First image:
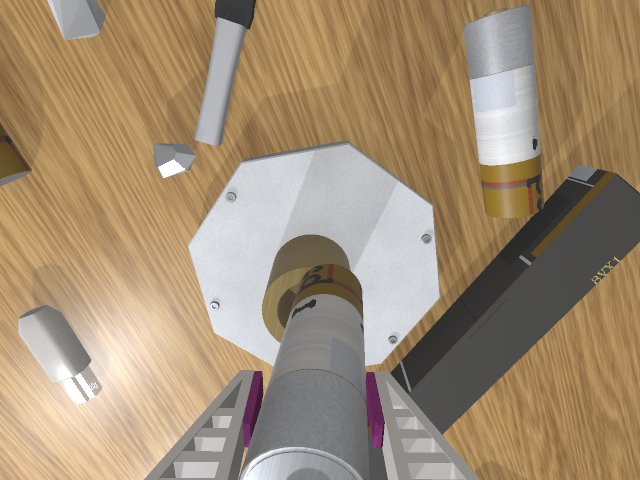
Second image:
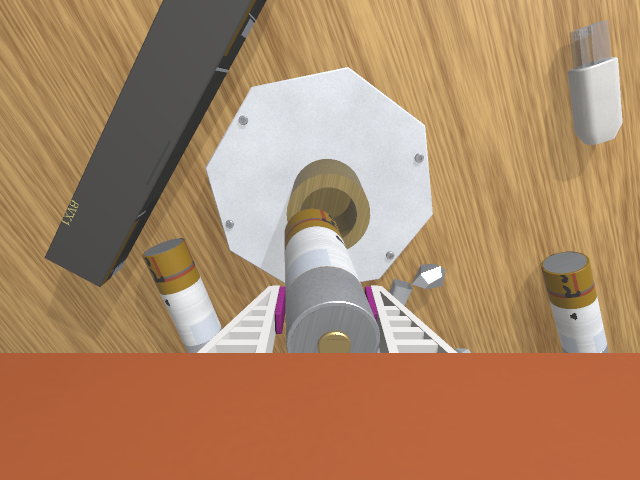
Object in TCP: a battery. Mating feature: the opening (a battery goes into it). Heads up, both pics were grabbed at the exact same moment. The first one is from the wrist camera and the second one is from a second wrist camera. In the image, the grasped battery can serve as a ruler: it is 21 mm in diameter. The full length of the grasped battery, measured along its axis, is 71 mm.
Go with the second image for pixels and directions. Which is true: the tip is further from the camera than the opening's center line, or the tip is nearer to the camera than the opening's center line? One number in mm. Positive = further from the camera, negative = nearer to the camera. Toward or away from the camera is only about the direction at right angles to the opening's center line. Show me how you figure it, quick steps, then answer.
The second image: tip at (311, 234), opening at (328, 215)
The first image: tip at (330, 293), opening at (309, 311)
Let g be the gap along the axis, d the offset away from the second image's camera, and s the offset to the right in the second image
s ≈ -6.6 mm
In the second image it looks 6.9 mm out along the axis: 0.3 g + 0.95 d + 0.07 s = 6.9
In the first image it looks -6.1 mm out along the axis: 0.5 g - 0.87 d + 0.02 s = -6.1
Solving: g = 1.0 mm, d = 7.4 mm
Answer: 7.4
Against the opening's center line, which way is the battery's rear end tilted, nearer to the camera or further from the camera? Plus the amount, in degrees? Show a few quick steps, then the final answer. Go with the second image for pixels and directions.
If it were straight, the battery would be seen about 20° from end-on
It's seen about 21° from end-on
Its rear end leans 21 - 20 = 1° further from the camera, so its tip points nearer to the camera
Answer: 1° further
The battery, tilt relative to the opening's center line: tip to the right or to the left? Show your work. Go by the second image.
Tip at (311, 234)
50 mm back along its center line: (324, 298)
If it were straight, that would be at (307, 298)
The difference has a component of 17.0 px to the right
At about 3.73 px/mm, that's 17.0 / 3.73 = 4.6 mm
Its rear end leans asin(4.6 / 50) = 5° that way, so its tip points to the left
Answer: Left
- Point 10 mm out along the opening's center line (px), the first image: (309, 327)
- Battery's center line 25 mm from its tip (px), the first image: (324, 336)
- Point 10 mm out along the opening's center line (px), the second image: (329, 223)
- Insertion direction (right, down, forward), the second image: [0.00, -0.36, 0.93]
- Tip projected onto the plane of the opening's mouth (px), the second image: (311, 233)
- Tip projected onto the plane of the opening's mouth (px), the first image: (329, 291)
